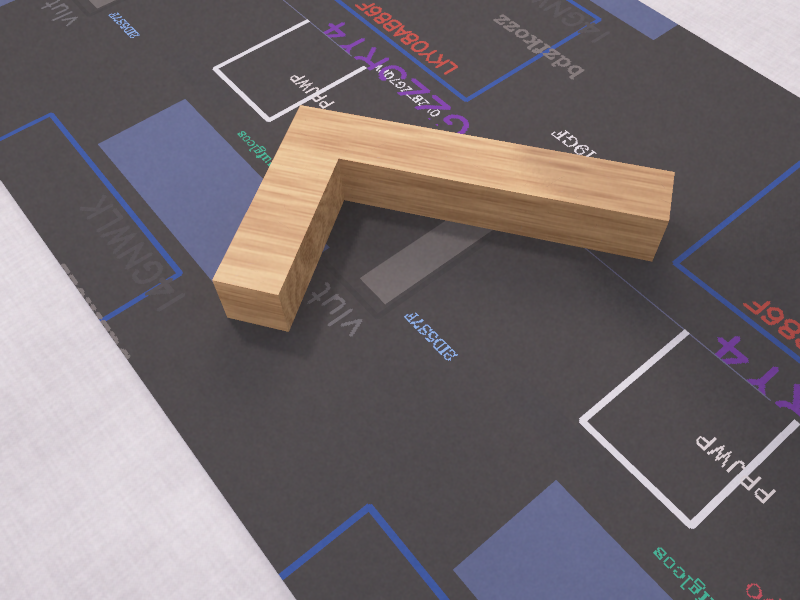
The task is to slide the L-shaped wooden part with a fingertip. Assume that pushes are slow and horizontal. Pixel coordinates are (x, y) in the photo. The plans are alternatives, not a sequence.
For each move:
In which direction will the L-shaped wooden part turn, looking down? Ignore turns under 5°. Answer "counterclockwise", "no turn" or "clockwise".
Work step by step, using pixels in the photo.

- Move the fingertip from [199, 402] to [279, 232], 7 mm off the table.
Center of mass: [415, 197]
Looking along the push, its line passes 40 mm left of the center of mass.
Pushing on the left turns it clockwise.
Answer: clockwise

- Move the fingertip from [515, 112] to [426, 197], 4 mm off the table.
Center of mass: [415, 197]
The line of the push goes through the center of mass.
That leaves almost no lever to turn it.
Answer: no turn

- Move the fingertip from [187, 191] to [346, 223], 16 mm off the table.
Center of mass: [415, 197]
Looking along the push, its line passes 20 mm right of the center of mass.
Pushing on the right turns it counterclockwise.
Answer: counterclockwise

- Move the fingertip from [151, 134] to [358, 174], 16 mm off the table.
Center of mass: [415, 197]
Looking along the push, its line passes 1 mm left of the center of mass.
That leaves almost no lever to turn it.
Answer: no turn

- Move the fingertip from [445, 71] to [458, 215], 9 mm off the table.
Center of mass: [415, 197]
Looking along the push, its line passes 13 mm left of the center of mass.
Pushing on the left turns it clockwise.
Answer: clockwise

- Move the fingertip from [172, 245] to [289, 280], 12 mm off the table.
Center of mass: [415, 197]
Looking along the push, its line passes 45 mm right of the center of mass.
Pushing on the right turns it counterclockwise.
Answer: counterclockwise

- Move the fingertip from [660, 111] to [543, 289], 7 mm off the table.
Center of mass: [415, 197]
Looking along the push, its line passes 51 mm left of the center of mass.
Pushing on the left turns it clockwise.
Answer: clockwise

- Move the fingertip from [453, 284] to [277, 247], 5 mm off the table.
Center of mass: [415, 197]
Looking along the push, its line passes 27 mm left of the center of mass.
Pushing on the left turns it clockwise.
Answer: clockwise
